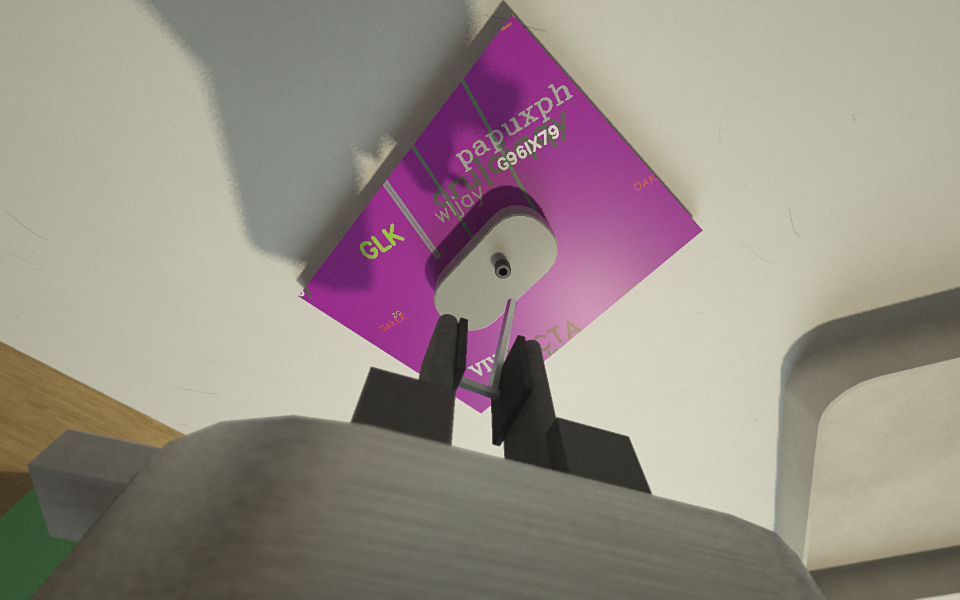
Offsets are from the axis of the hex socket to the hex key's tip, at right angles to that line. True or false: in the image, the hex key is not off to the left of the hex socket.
True
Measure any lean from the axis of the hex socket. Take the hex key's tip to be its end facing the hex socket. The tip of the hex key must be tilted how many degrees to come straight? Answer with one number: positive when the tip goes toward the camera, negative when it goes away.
-15°
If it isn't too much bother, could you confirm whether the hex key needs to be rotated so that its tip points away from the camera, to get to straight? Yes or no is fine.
Yes
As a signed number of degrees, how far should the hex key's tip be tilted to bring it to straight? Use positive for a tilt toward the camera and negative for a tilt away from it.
-15°
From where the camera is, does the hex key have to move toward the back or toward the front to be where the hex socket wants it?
back
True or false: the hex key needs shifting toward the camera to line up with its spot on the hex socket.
False
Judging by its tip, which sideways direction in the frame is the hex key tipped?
Right
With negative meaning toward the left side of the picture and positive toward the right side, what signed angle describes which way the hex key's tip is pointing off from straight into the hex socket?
+16°
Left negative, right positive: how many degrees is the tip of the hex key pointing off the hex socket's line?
16°
